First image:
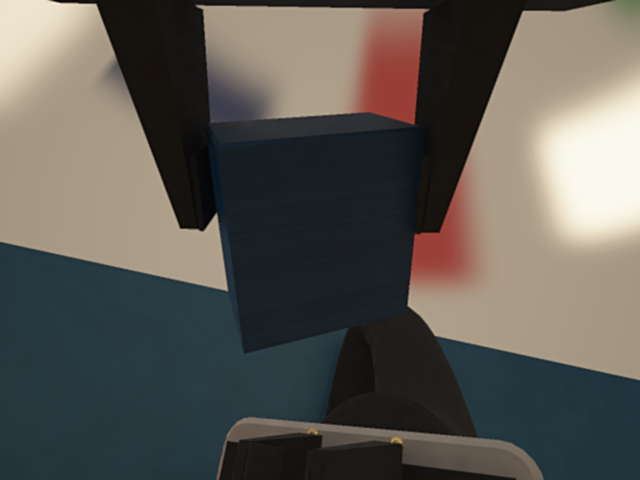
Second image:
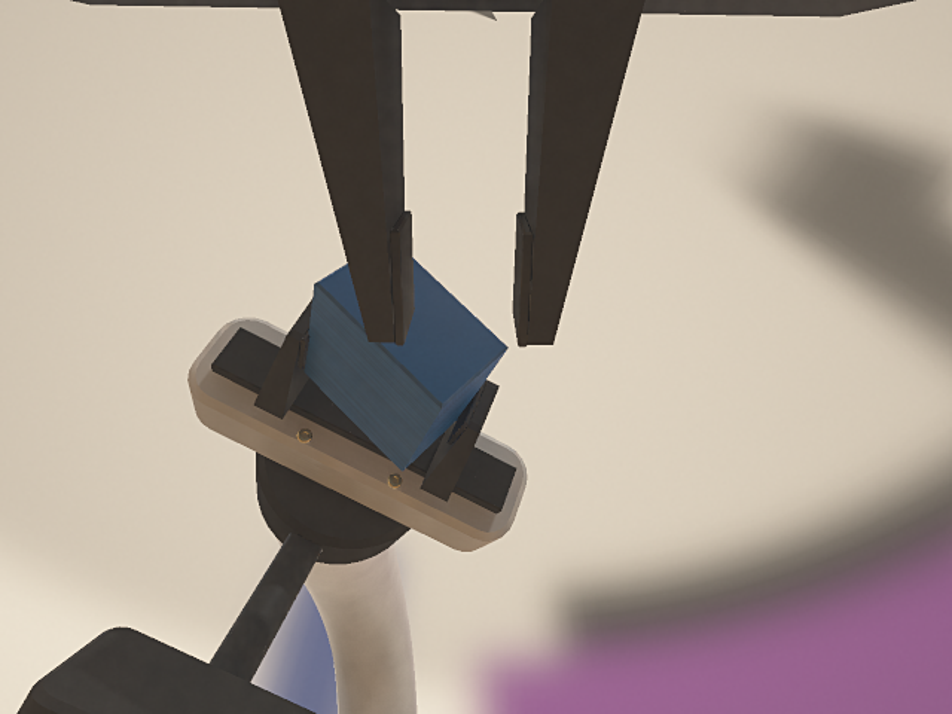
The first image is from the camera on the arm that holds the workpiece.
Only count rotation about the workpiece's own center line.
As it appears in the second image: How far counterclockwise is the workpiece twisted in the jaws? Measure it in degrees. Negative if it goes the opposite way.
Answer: -20

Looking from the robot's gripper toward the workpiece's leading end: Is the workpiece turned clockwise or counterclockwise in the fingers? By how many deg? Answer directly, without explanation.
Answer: 20° counterclockwise

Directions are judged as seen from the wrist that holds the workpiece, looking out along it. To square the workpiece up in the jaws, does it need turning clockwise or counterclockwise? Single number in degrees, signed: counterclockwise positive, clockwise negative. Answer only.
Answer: -20

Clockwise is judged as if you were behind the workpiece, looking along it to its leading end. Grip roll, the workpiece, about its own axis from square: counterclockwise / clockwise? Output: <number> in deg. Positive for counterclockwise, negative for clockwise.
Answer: 20
